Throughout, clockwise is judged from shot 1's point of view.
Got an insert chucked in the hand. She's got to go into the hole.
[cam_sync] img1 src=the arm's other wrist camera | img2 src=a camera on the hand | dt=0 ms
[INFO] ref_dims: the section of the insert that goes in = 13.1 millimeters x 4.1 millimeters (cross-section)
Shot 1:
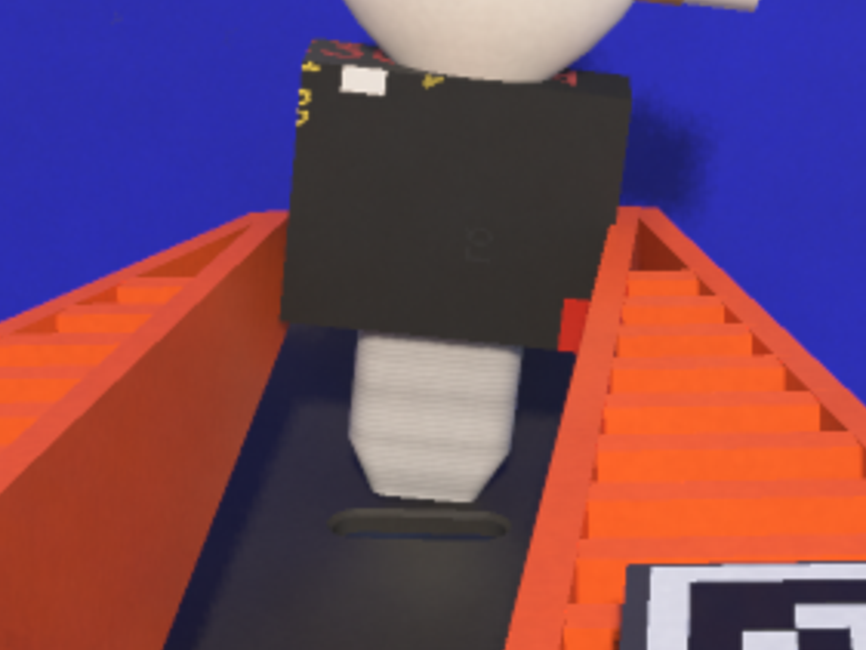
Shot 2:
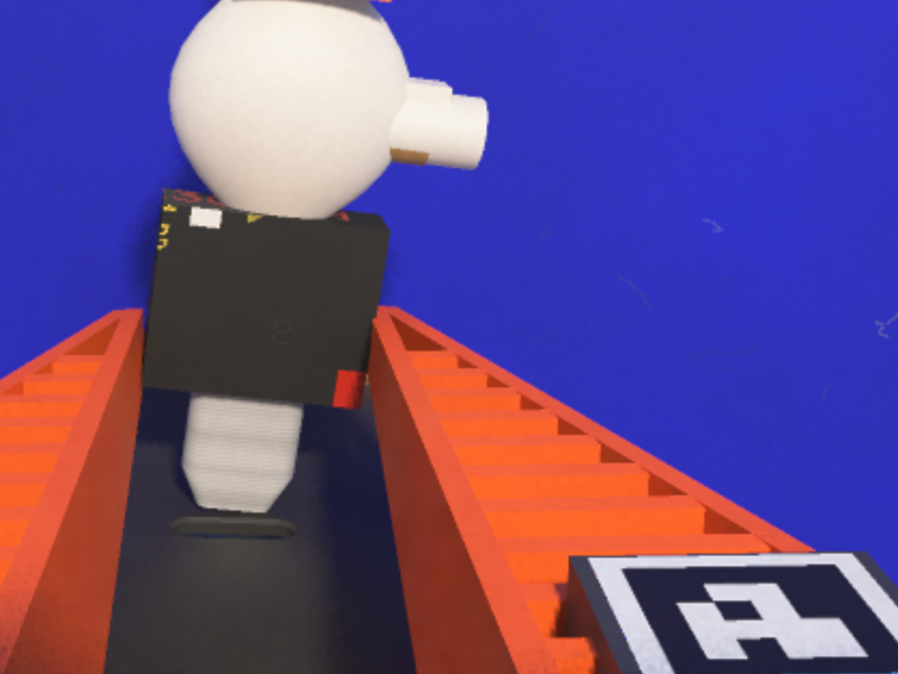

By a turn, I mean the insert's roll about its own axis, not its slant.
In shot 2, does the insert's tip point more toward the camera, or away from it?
away

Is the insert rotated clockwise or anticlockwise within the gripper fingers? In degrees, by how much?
anticlockwise, 4 degrees
